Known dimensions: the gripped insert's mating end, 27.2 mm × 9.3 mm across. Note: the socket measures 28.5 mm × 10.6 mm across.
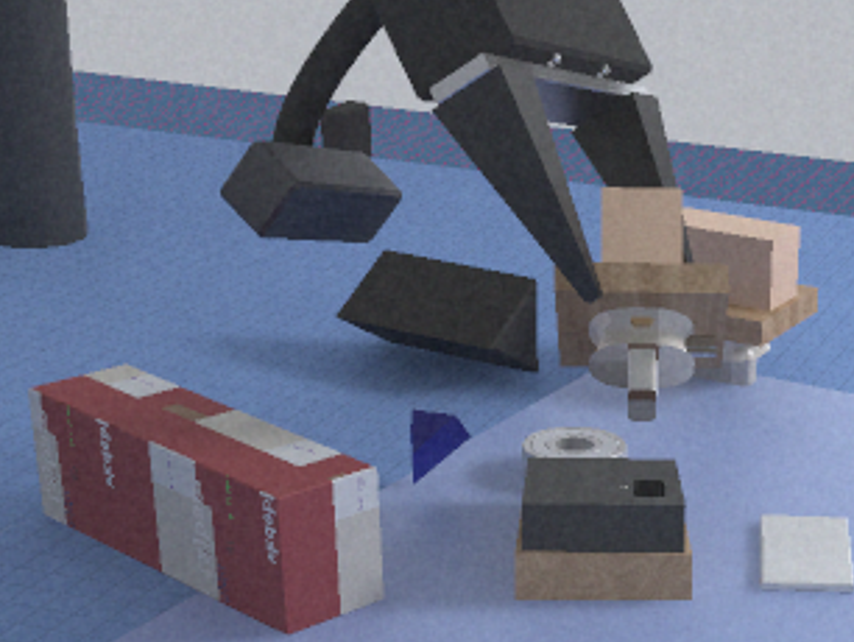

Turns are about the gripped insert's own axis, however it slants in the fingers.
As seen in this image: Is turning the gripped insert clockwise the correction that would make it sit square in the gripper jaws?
No
